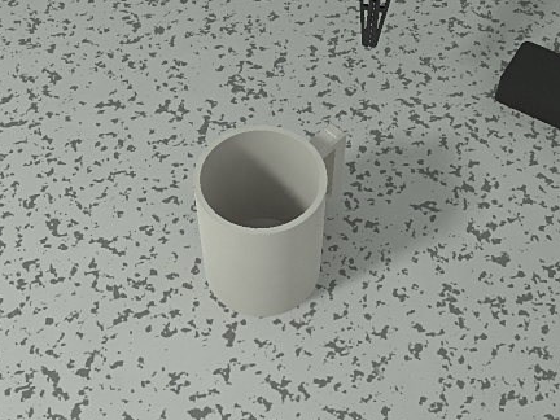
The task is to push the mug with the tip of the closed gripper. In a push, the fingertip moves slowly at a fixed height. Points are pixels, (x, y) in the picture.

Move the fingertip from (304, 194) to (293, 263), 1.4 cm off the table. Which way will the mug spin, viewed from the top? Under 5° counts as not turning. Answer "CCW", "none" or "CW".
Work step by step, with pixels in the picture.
In the picture, it goes mostly down.
The center of mass is at (269, 223). Projected to the push's height, it's at (269, 247).
The push's line passes right of the center of mass.
Pushing down, right of the center of mass, turns it clockwise.
Answer: CW
